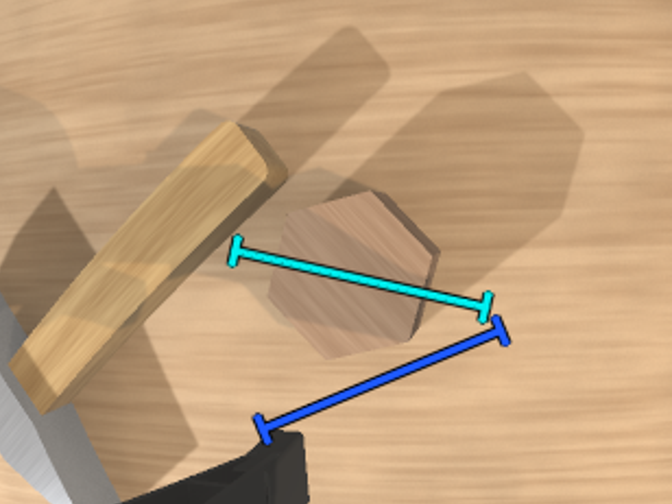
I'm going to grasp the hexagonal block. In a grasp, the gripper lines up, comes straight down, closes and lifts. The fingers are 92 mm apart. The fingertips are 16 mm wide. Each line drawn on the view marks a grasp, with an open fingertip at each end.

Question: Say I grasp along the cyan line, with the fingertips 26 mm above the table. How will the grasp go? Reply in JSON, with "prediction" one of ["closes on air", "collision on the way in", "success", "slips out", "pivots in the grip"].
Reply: {"prediction": "success"}
